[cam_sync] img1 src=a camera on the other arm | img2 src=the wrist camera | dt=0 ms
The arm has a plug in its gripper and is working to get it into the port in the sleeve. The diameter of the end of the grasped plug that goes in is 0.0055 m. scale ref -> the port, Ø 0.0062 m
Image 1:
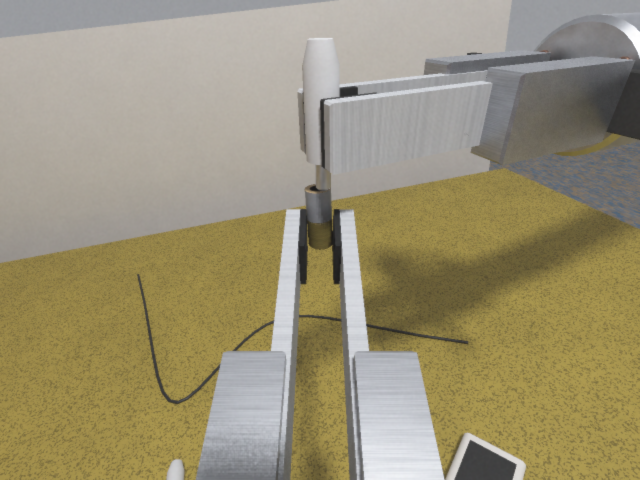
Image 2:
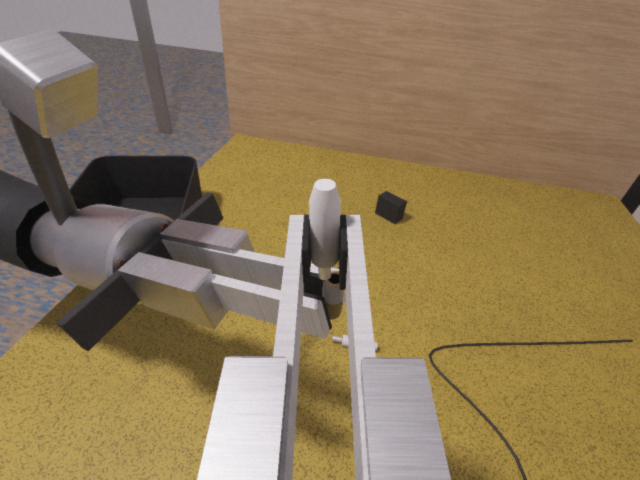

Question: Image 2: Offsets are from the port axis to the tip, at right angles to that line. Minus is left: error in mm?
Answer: -4.5 mm
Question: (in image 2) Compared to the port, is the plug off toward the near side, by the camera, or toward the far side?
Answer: Toward the near side, 0.7 mm.
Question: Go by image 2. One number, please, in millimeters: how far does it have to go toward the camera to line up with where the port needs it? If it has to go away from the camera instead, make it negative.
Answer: -0.7 mm
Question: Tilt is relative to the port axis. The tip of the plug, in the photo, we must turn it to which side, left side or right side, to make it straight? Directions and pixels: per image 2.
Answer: left
